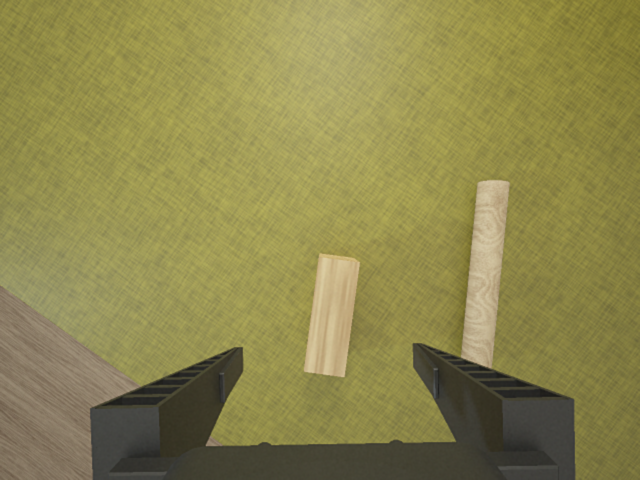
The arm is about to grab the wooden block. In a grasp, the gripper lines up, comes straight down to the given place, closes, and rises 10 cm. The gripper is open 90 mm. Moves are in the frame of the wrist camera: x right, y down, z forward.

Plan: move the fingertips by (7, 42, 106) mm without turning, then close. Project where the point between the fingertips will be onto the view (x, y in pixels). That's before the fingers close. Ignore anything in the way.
(332, 357)

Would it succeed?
Yes
